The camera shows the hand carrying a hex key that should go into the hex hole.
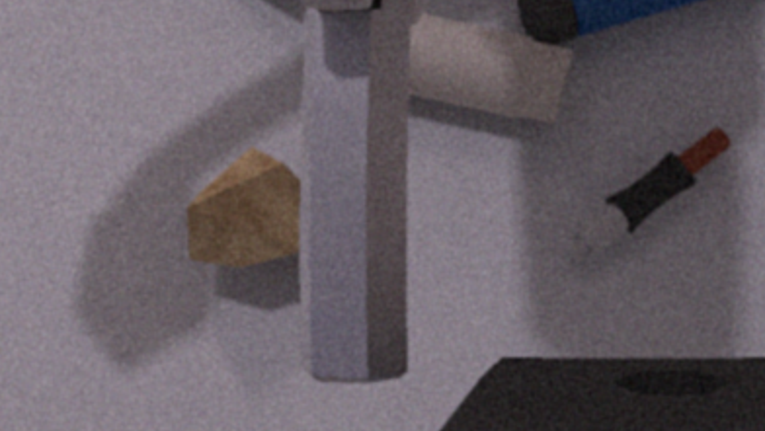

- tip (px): (354, 376)
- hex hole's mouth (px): (672, 382)
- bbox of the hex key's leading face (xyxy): [310, 369, 399, 383]
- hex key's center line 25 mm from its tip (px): (355, 69)
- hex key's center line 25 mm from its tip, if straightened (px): (349, 67)
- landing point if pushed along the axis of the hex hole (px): (354, 380)

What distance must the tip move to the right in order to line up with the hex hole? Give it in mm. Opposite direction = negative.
25.8

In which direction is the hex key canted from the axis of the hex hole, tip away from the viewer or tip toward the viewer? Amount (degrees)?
toward, 4 deg
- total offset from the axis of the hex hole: 25.9 mm
